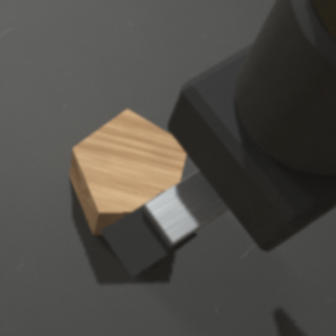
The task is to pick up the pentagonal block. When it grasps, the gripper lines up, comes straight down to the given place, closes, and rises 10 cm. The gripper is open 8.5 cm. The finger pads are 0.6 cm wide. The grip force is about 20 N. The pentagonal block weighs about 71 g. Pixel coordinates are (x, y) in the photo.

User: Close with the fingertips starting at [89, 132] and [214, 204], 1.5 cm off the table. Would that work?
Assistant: Yes
